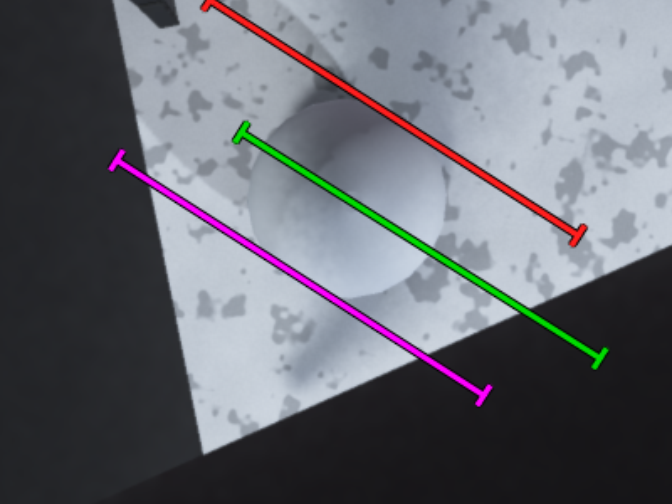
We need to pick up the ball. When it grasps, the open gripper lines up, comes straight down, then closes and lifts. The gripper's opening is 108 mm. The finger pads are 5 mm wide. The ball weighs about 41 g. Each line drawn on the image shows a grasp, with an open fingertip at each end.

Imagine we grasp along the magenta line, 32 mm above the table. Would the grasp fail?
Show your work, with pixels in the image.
Open fingertips: (116, 160) and (483, 395)
Way in: clear.
The fingers overlap it by 8 mm from their tips.
They meet a corner or a slope.
That's too steep for friction to hold.
Answer: Yes.
